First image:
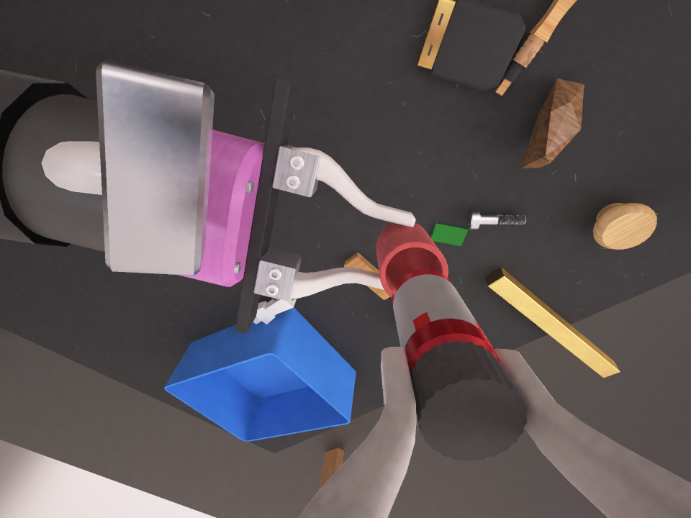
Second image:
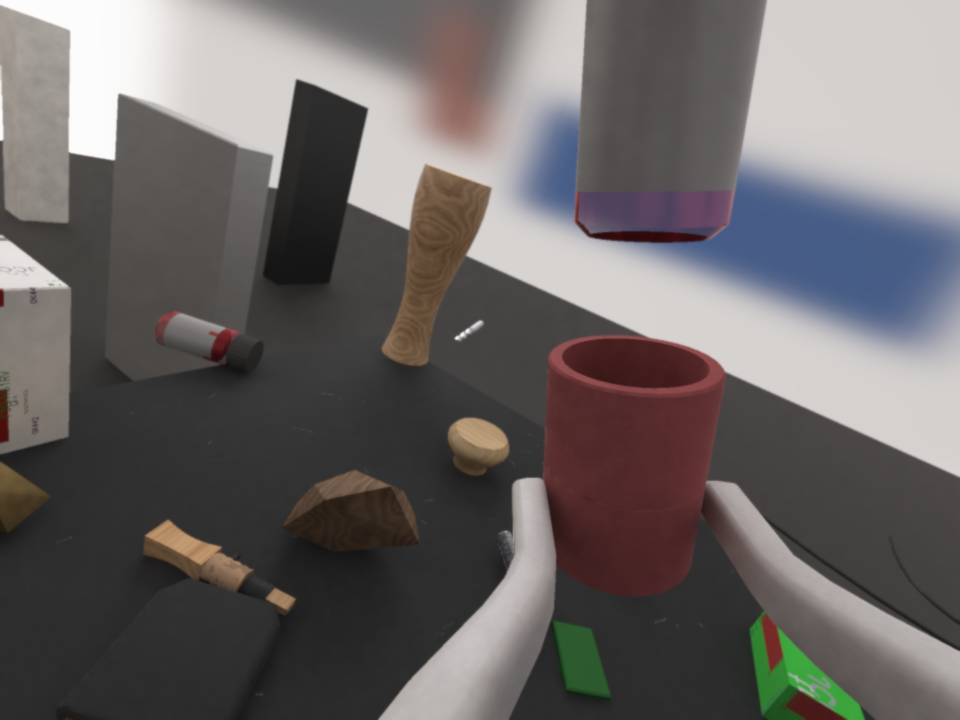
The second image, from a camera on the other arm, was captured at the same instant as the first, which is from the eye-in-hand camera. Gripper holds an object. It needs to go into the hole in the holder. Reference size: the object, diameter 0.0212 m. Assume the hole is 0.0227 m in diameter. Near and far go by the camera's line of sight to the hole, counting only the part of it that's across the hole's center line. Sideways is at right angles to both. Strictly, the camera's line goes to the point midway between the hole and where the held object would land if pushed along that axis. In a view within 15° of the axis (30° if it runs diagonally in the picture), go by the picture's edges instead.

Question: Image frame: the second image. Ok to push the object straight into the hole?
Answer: Yes. It's lined up and straight, so push it straight in.
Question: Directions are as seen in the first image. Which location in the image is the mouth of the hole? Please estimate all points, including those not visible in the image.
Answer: (413, 274)
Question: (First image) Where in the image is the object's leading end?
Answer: (422, 295)
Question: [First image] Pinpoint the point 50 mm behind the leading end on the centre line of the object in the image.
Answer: (465, 405)
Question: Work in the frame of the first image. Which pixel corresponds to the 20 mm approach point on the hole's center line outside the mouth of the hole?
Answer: (422, 296)
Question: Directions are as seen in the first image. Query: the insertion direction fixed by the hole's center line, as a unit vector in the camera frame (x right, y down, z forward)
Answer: [0.05, -0.33, 0.94]
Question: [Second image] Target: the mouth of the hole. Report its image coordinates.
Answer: (632, 359)
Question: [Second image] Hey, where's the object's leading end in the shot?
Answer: (646, 236)
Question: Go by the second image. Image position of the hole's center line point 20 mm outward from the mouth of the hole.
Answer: (646, 232)
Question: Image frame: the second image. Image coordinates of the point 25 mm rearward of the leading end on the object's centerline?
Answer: (668, 37)
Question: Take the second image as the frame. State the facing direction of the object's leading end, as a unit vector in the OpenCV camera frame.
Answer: [0.01, 0.94, 0.34]
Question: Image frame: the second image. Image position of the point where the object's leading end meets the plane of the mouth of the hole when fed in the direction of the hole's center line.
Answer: (632, 359)
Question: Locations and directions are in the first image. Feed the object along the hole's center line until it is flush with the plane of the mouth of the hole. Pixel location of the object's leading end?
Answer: (413, 274)
